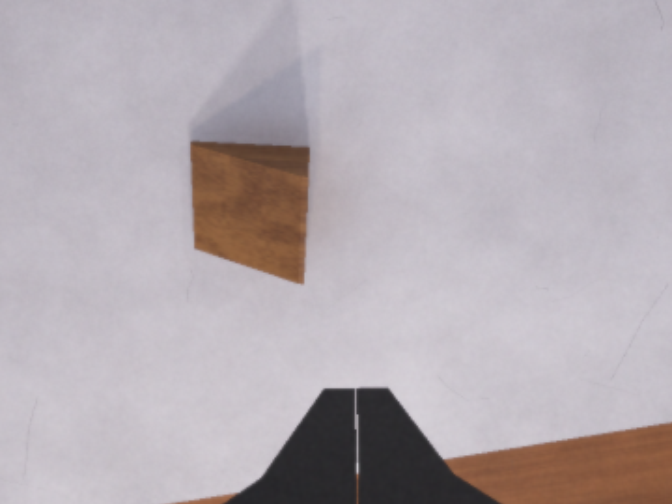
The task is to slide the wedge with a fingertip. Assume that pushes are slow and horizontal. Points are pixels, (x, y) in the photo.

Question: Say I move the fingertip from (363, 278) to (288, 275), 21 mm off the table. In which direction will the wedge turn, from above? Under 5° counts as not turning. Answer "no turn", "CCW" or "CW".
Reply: CW
